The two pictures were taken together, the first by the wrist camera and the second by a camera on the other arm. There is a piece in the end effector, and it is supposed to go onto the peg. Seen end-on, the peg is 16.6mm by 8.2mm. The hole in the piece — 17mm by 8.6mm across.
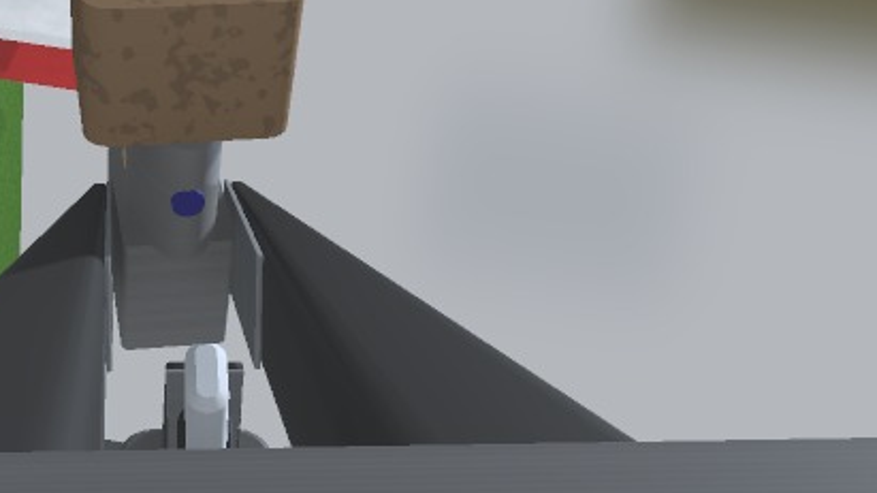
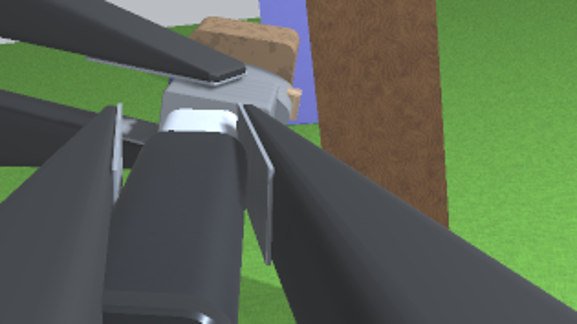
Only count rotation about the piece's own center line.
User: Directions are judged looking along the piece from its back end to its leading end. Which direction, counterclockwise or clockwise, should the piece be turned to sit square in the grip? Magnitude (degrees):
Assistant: 6° clockwise
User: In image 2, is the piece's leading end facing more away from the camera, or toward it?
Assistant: Toward
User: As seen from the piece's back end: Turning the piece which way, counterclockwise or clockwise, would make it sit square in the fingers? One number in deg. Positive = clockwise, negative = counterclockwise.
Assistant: +6
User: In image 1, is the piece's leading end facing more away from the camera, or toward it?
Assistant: Away
